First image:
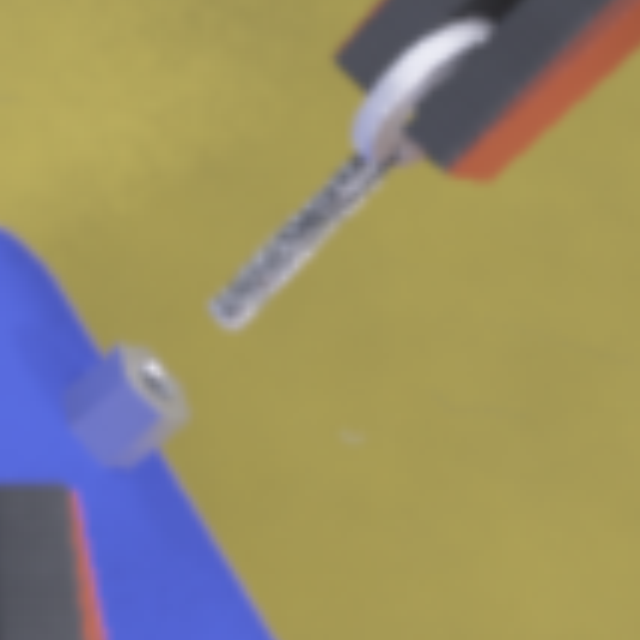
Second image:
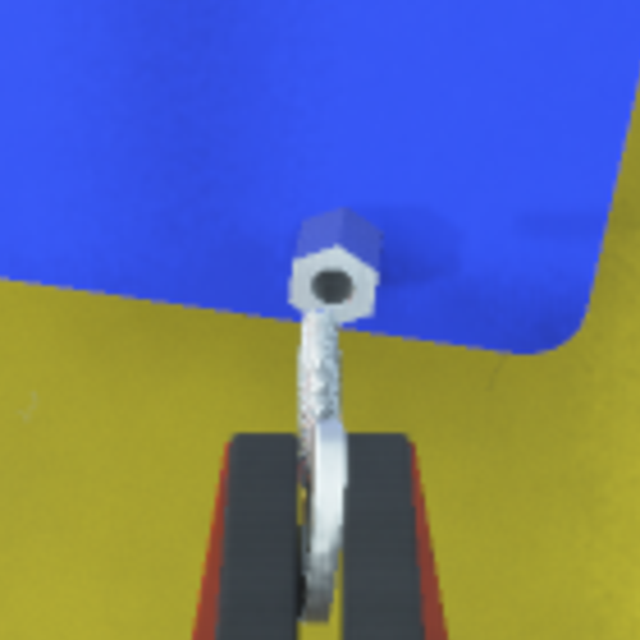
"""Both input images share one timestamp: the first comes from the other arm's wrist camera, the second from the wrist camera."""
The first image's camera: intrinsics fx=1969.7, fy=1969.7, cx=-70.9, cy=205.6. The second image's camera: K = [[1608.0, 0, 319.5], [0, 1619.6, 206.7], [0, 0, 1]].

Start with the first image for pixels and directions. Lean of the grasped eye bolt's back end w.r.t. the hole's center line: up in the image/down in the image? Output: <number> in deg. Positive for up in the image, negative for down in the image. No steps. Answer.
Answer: 6

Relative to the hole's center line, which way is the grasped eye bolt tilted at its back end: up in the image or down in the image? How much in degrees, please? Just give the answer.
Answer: up, 6 degrees

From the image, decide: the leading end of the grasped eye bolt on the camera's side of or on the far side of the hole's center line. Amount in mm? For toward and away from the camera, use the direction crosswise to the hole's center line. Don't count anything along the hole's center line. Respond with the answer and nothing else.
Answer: camera's side, 3.6 mm

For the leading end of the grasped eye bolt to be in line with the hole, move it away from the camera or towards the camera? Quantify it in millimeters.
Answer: away, 3.6 mm
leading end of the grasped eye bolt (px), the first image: (223, 316)
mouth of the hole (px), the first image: (154, 381)
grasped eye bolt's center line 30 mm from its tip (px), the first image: (387, 146)
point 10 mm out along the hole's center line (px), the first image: (209, 335)
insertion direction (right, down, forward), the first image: [-0.66, 0.63, 0.40]
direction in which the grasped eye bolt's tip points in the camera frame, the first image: [-0.61, 0.71, 0.36]
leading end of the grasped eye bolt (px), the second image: (320, 324)
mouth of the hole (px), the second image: (332, 287)
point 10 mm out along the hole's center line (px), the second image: (325, 328)
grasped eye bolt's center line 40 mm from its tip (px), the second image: (320, 533)
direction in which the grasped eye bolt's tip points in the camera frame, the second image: [0.00, -0.50, 0.87]
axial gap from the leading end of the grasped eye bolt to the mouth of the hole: 14.5 mm
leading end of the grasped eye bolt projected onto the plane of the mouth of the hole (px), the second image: (330, 264)
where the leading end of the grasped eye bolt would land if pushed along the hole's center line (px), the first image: (142, 384)
